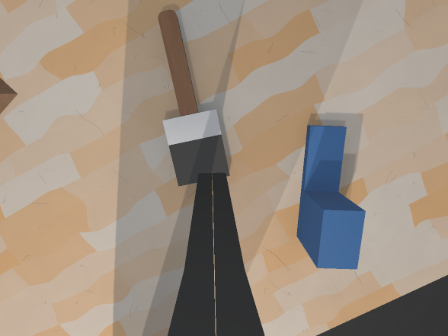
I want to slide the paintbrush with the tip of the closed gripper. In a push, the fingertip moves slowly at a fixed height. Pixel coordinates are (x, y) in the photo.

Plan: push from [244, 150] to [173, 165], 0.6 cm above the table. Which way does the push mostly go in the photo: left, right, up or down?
left

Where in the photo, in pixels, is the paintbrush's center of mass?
[190, 119]

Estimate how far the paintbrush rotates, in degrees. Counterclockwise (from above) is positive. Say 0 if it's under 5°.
-34
